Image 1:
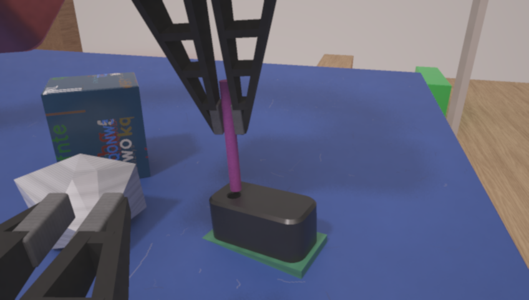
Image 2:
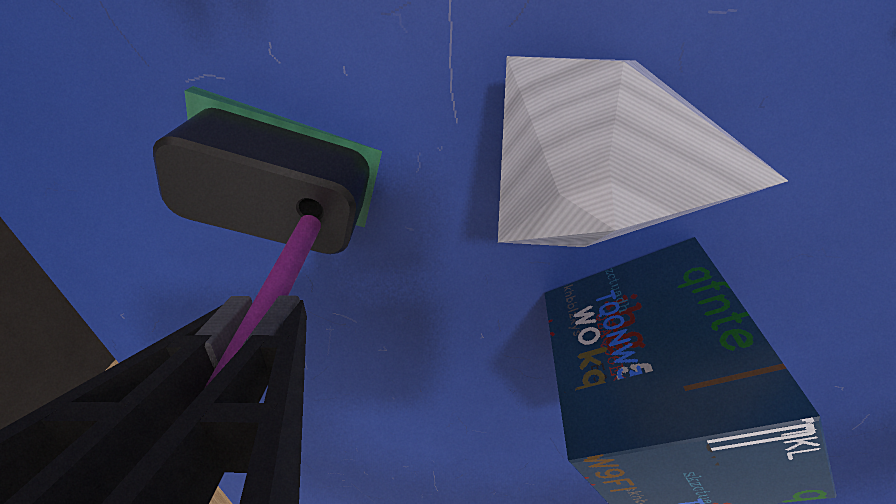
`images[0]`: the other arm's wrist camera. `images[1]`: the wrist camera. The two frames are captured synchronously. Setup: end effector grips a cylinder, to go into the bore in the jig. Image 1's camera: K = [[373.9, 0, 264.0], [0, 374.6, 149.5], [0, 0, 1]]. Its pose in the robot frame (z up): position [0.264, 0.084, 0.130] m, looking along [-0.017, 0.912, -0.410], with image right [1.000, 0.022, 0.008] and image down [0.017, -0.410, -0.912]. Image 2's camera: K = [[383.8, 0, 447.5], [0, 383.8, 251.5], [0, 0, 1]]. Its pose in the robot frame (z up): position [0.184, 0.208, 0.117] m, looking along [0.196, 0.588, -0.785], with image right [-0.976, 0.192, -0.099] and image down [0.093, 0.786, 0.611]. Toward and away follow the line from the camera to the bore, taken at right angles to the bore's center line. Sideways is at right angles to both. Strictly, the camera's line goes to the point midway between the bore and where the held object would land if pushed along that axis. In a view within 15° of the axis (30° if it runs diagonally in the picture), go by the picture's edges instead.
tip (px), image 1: (236, 189)
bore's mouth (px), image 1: (233, 195)
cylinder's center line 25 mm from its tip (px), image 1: (231, 146)
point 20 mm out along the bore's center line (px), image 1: (230, 161)
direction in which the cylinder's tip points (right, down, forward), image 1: [0.06, 0.93, 0.37]
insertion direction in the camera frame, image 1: [0.06, 0.93, 0.37]
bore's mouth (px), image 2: (310, 209)
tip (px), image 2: (310, 223)
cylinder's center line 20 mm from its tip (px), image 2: (287, 268)
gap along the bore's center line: 1.6 mm
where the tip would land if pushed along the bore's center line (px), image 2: (312, 220)
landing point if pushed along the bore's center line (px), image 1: (236, 191)

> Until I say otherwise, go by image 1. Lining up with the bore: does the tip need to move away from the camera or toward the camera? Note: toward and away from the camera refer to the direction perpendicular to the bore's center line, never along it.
toward

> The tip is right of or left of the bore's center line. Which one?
right

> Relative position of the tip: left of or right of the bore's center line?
right

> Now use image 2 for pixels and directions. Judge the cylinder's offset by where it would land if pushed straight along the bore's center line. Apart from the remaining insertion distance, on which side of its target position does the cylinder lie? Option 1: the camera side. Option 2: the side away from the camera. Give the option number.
2

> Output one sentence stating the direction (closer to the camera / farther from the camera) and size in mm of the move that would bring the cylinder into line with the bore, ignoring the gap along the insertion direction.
Move it 3.3 mm closer to the camera.
